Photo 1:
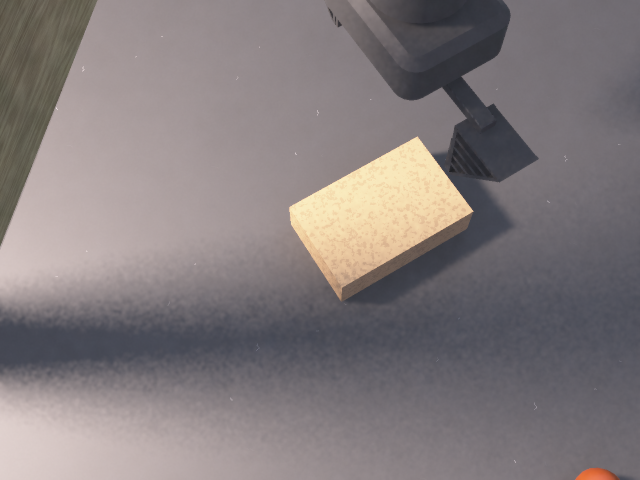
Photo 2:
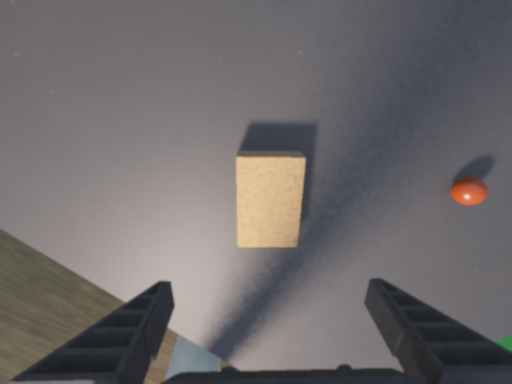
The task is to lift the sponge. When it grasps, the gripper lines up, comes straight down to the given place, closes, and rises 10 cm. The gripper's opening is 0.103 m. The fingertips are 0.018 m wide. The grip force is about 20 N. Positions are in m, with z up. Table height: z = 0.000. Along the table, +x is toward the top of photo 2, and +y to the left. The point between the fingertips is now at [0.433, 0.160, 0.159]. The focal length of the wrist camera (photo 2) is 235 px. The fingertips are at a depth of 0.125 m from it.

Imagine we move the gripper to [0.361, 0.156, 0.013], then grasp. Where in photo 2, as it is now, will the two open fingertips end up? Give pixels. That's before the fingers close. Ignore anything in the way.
[221, 245] and [305, 244]

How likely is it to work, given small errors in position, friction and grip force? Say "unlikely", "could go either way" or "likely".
could go either way
